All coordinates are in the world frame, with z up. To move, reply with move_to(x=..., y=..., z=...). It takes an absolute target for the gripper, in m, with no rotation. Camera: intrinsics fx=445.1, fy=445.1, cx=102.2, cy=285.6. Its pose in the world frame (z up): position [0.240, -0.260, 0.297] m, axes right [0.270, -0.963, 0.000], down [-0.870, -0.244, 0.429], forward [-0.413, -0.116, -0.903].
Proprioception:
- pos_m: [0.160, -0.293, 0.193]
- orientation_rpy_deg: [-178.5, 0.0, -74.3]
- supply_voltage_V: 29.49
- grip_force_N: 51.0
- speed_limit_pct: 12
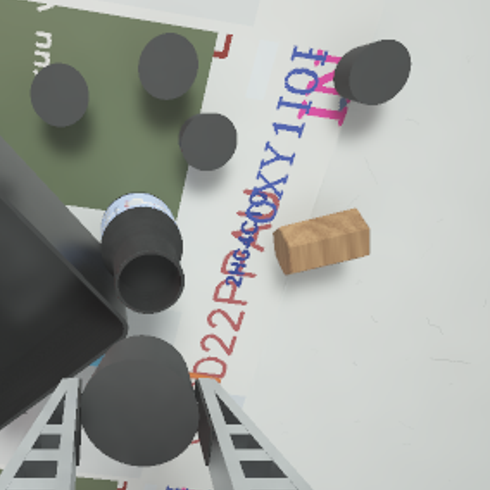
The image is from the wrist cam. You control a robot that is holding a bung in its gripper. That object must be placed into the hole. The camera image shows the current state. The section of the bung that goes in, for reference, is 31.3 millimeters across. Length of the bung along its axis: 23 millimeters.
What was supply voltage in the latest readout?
29.49 V
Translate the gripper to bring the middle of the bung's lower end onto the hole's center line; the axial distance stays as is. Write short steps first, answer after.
Now at [0.160, -0.293, 0.193]
Move by [-0.004, -0.012, 0.000]
x: 0.160 - 0.004 = 0.156
y: -0.293 - 0.012 = -0.305
z: 0.193 + 0.000 = 0.193
So: move_to(x=0.156, y=-0.305, z=0.193)
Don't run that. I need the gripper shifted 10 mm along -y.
move_to(x=0.160, y=-0.303, z=0.193)
